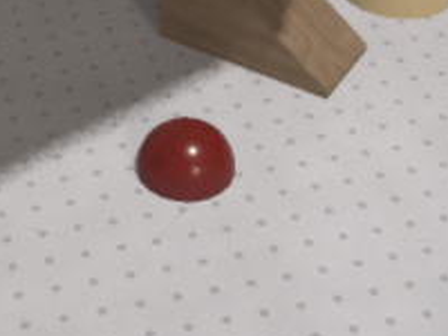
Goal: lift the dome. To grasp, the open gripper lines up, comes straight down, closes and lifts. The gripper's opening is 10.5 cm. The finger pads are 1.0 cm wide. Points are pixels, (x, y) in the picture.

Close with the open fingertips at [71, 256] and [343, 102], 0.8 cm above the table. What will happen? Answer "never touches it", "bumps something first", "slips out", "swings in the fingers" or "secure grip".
slips out
